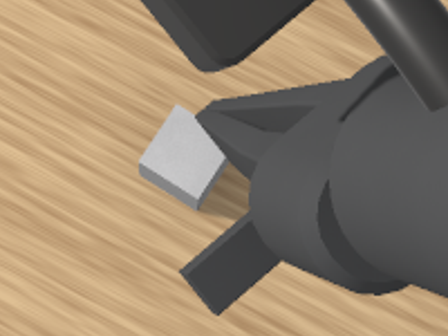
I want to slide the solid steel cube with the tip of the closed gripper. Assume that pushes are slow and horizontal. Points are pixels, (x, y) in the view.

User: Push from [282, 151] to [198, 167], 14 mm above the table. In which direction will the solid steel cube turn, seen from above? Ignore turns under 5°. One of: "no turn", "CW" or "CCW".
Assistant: no turn
